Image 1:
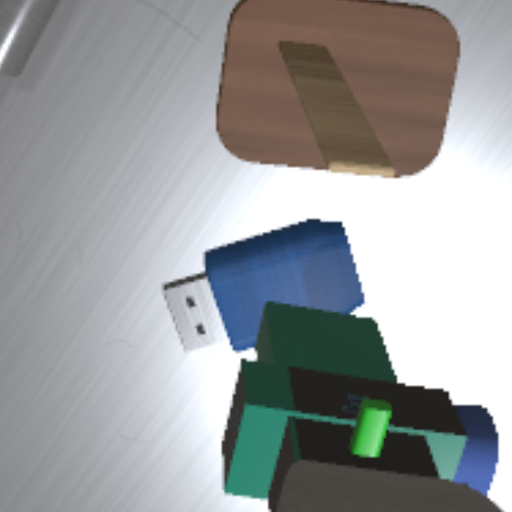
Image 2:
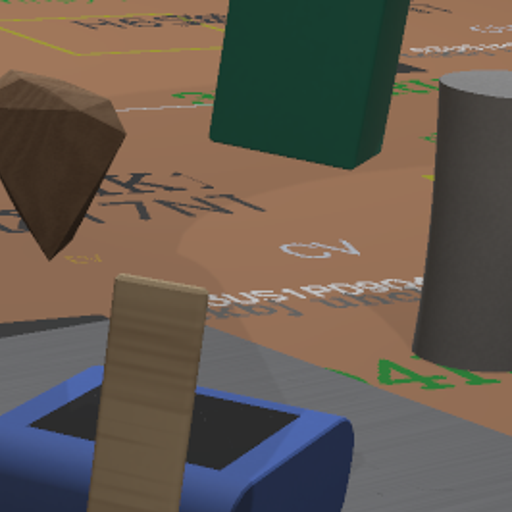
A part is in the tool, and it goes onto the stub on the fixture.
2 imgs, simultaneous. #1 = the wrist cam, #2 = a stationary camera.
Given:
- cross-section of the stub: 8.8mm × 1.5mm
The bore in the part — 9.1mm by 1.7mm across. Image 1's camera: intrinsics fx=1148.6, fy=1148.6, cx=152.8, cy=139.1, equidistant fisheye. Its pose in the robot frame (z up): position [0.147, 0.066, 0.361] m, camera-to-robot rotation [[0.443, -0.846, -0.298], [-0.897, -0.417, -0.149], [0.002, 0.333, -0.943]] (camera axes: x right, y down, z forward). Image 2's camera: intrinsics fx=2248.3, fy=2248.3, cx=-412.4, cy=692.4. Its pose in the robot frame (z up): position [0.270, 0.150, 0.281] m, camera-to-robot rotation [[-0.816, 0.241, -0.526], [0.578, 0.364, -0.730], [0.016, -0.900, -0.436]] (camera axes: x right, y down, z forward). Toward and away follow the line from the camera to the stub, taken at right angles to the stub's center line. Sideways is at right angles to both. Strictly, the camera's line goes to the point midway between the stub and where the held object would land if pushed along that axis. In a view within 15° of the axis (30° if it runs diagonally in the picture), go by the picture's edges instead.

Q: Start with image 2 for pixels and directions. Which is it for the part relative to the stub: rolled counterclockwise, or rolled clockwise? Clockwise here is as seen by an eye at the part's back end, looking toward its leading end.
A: Clockwise
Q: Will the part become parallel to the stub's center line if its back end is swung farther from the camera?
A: Yes
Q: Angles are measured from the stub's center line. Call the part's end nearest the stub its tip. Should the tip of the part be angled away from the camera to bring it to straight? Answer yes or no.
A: no
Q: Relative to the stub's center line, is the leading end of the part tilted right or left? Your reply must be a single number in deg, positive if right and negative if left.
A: -1
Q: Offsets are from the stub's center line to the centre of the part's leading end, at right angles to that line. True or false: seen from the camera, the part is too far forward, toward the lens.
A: False
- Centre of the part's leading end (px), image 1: (315,334)
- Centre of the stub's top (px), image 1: (362,170)
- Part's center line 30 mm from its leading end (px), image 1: (343,456)
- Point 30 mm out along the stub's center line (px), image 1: (411,275)
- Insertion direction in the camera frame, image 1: [0.00, -0.33, 0.94]
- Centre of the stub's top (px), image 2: (162,281)
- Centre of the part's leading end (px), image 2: (293,147)
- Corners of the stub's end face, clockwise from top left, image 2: (113,275), (120,271), (211,287), (205,291)
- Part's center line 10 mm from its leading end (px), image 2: (312,39)
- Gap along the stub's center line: 9.3 mm
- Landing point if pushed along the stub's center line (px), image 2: (278,246)
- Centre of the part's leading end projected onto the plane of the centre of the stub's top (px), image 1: (306,299)
